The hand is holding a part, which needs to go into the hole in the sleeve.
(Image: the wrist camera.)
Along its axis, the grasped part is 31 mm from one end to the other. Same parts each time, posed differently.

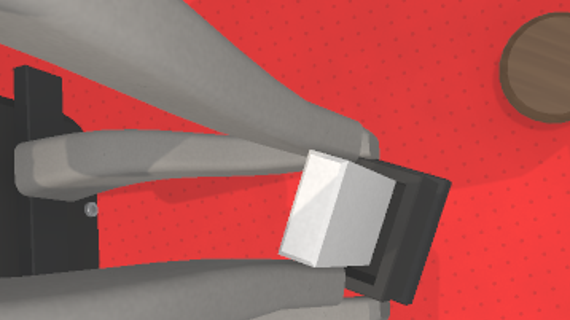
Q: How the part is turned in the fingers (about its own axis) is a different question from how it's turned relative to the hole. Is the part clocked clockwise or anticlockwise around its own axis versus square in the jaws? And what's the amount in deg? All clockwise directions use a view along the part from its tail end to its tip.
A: 11.3° clockwise

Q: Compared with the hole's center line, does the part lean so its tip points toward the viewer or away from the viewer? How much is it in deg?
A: 0.4° toward

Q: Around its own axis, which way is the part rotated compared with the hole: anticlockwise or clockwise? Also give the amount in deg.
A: 0.0°

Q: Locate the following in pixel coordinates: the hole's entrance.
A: (365, 227)

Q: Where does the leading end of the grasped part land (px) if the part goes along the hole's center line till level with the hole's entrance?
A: (368, 218)

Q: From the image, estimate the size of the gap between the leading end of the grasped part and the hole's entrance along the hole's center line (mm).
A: 0.2

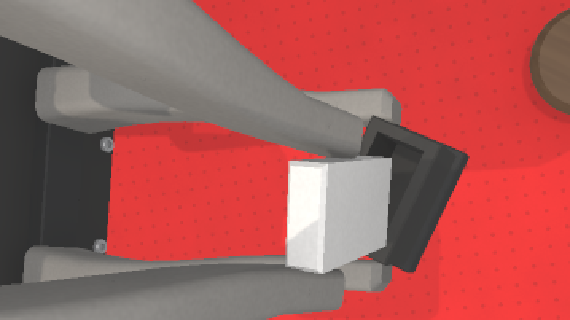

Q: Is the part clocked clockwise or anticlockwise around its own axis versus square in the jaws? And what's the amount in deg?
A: 0.3° clockwise

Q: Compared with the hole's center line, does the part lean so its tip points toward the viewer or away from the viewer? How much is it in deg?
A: 1.6° toward

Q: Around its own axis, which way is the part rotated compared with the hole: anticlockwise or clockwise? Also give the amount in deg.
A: 18.8° anticlockwise

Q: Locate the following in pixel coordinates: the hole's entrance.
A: (378, 189)

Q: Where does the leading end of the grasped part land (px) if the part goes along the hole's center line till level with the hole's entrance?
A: (376, 201)

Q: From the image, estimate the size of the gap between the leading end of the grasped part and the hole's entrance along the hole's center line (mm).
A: 1.7

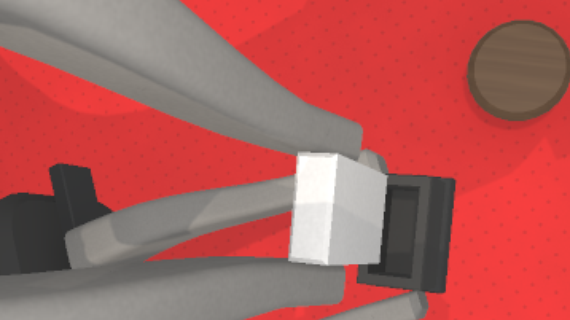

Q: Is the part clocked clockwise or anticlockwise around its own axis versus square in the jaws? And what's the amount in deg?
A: 1.5° anticlockwise

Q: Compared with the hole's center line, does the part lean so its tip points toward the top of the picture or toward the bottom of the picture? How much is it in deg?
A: 0.3° down

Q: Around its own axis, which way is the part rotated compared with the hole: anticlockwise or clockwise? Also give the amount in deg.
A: 0.0°

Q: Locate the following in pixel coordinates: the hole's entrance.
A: (393, 230)

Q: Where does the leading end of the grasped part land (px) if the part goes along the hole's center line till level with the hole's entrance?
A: (394, 223)

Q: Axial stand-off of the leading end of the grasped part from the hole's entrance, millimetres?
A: Unclear when looking along the axis: about 15 to 31 mm. A side view would settle it.

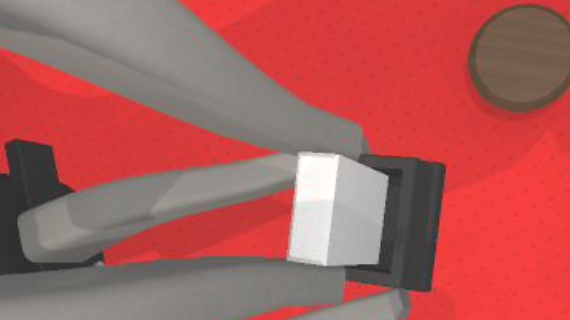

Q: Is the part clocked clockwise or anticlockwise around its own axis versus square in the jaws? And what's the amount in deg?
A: 0.0°

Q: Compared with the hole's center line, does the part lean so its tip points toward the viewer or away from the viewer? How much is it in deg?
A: 0.0°

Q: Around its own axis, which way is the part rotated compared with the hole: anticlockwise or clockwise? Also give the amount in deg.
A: 0.0°

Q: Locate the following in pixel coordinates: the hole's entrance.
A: (371, 219)

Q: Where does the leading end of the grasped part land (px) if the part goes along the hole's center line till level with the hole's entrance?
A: (371, 219)

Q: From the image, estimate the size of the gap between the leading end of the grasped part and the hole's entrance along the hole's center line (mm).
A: 2.5

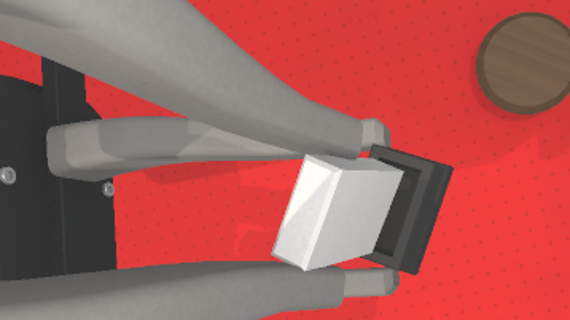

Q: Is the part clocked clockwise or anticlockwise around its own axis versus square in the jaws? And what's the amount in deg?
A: 17.7° clockwise

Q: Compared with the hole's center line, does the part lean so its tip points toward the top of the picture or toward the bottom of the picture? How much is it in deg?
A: 4.8° up

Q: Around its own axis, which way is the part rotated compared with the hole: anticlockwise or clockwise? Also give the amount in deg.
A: 5.0° clockwise

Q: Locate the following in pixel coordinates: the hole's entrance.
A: (385, 207)

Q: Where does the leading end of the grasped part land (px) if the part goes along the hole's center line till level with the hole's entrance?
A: (393, 210)

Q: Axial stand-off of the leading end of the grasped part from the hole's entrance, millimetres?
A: Unclear when looking along the axis: about 16 to 32 mm. A side view would settle it.

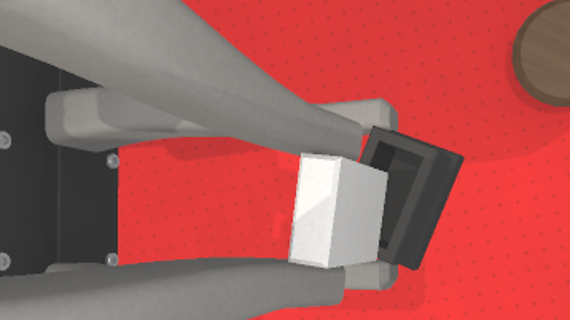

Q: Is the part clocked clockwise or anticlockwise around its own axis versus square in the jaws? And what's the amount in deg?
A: 1.2° clockwise

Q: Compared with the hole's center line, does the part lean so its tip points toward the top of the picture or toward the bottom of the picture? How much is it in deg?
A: 0.4° up

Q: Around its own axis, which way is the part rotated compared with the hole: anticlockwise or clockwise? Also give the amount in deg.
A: 14.6° anticlockwise

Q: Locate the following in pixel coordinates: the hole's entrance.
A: (382, 194)

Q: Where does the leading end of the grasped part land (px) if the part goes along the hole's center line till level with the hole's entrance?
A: (380, 216)

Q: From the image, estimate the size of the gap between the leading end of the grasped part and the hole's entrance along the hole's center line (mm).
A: 10.8

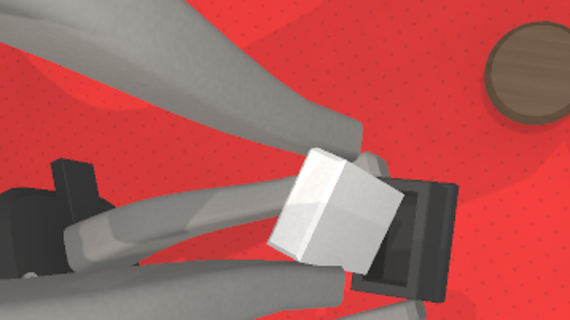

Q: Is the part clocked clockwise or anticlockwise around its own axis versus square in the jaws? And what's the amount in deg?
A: 18.0° clockwise

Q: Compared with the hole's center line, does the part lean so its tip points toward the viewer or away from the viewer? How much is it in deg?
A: 2.7° toward

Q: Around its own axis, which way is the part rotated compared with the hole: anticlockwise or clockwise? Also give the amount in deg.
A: 18.1° clockwise

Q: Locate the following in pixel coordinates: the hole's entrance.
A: (389, 236)

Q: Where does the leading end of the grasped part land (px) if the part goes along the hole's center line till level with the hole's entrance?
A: (395, 231)

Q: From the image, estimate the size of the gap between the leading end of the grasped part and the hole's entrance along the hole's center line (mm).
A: 16.6

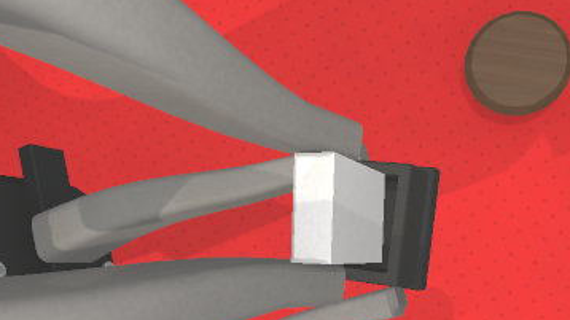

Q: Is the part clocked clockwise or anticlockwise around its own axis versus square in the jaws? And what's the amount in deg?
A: 5.0° anticlockwise

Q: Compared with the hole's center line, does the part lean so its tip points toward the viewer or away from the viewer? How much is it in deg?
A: 0.0°

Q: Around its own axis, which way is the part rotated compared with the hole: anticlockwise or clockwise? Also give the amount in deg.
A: 5.0° anticlockwise

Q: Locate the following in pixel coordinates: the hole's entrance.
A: (369, 221)

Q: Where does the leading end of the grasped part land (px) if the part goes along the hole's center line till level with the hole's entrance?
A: (381, 220)

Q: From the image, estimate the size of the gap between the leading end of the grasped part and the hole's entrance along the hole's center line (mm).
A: 10.4
